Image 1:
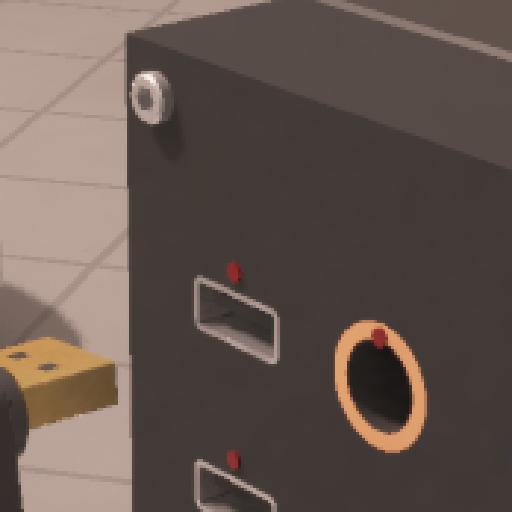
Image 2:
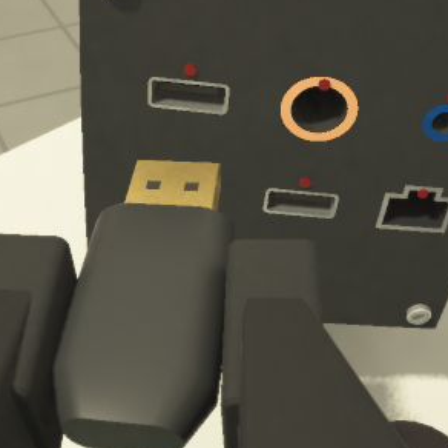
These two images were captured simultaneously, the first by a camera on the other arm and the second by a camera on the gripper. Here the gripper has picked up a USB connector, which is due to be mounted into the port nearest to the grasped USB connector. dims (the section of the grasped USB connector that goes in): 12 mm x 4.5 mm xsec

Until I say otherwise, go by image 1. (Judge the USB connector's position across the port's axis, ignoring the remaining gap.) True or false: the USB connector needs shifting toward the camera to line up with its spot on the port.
False
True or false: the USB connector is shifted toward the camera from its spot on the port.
True
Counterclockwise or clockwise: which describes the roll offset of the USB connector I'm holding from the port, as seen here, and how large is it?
Counterclockwise, 6.6°.
